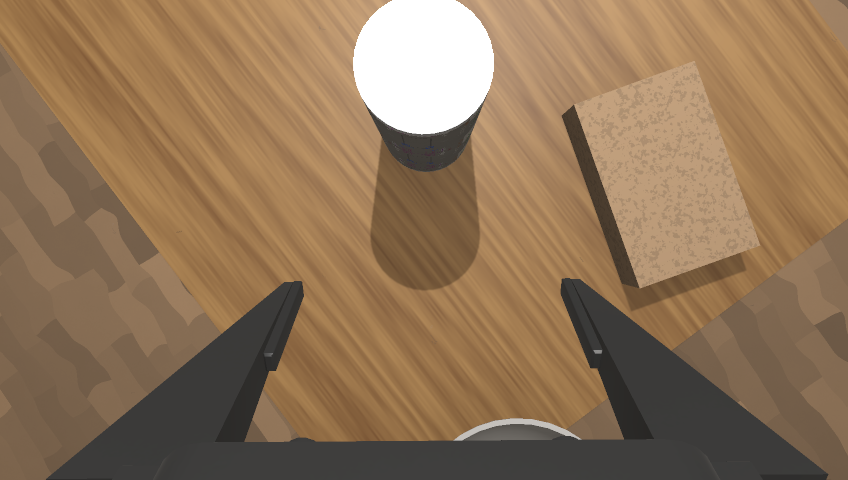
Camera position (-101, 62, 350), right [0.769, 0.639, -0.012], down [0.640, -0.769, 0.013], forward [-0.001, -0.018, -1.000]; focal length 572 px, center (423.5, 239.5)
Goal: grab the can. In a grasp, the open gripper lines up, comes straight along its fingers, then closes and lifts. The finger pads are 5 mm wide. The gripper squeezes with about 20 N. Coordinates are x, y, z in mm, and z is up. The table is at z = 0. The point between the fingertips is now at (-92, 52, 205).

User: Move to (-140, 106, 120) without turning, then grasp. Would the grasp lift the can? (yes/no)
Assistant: yes
